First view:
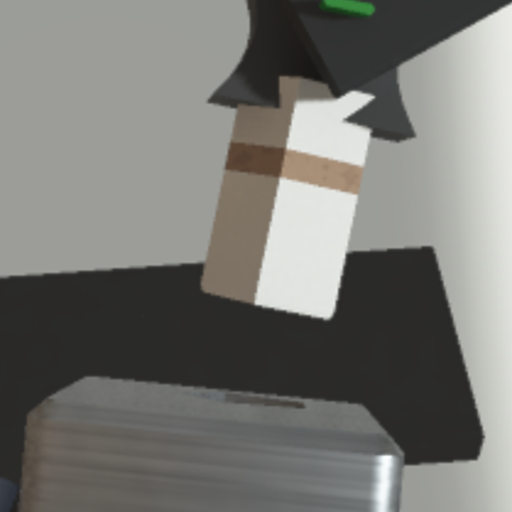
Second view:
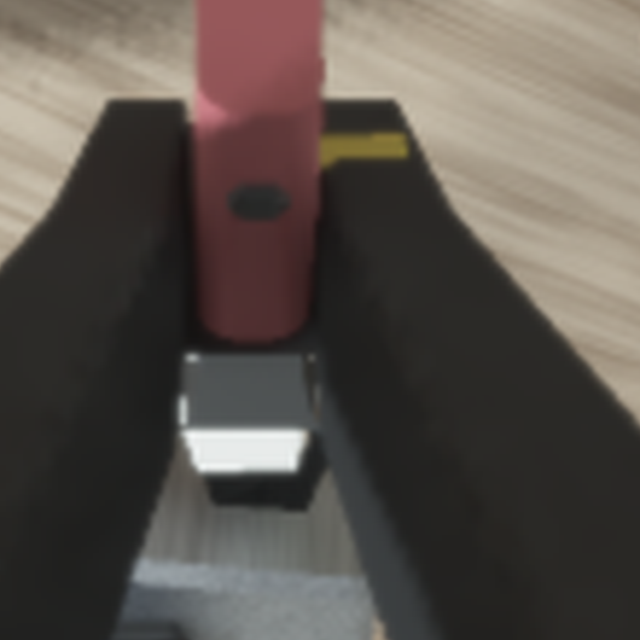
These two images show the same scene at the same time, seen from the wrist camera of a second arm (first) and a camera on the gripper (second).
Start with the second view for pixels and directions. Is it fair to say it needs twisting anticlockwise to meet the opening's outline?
No

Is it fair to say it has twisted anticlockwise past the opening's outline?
Yes

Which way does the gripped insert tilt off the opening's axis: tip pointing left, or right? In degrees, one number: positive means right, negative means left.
0.9

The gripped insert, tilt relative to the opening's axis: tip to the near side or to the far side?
Far side

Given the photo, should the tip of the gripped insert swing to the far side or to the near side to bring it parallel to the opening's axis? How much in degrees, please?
Near side, 6.3°

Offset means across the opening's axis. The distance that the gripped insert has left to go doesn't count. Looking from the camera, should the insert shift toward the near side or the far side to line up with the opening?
Far side

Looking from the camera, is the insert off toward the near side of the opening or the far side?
Near side

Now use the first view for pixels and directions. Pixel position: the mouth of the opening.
[246, 399]

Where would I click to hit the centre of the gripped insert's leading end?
[269, 305]

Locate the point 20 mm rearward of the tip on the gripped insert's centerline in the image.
[311, 102]

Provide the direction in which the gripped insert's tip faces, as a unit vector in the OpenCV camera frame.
[-0.20, 0.98, -0.02]

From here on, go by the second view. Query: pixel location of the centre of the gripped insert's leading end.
[246, 413]

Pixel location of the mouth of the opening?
[264, 453]

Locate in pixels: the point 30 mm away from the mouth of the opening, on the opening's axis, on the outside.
[280, 267]

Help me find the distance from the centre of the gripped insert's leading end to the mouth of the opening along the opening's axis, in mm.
9.3 mm

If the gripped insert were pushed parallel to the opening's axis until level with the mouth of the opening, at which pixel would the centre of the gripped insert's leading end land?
[242, 465]

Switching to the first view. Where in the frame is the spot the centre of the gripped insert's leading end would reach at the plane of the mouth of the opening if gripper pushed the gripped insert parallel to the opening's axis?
[260, 402]
